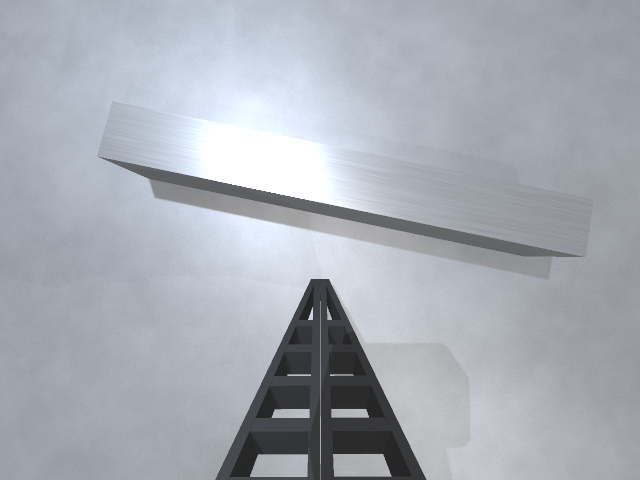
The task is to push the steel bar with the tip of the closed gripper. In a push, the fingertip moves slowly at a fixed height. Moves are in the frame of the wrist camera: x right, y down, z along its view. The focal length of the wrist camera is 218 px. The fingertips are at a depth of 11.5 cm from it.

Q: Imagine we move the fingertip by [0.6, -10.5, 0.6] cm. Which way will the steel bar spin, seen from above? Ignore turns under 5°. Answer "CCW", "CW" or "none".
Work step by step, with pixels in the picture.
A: The push goes from [320, 287] to [329, 97].
In the picture, it goes mostly up.
The center of mass is at [340, 187]. Projected to the push's height, it's at [339, 191].
The push's line passes left of the center of mass.
Pushing up, left of the center of mass, turns it clockwise.
Answer: CW
